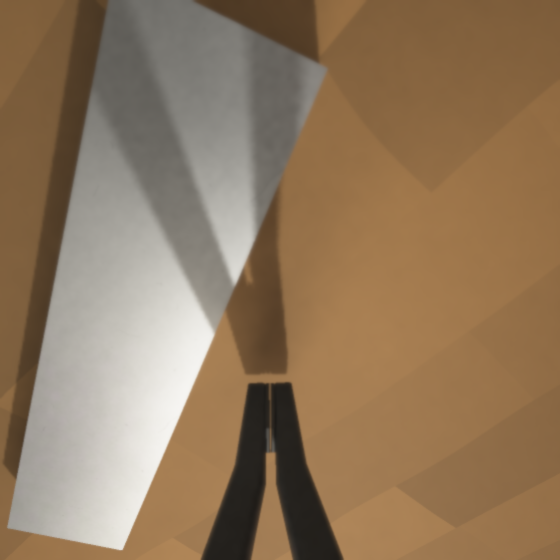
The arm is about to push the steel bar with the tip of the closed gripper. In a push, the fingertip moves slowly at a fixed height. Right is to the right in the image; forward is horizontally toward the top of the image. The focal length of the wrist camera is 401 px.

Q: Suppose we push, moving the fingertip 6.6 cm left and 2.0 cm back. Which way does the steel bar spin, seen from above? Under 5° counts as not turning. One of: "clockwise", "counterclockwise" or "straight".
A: clockwise
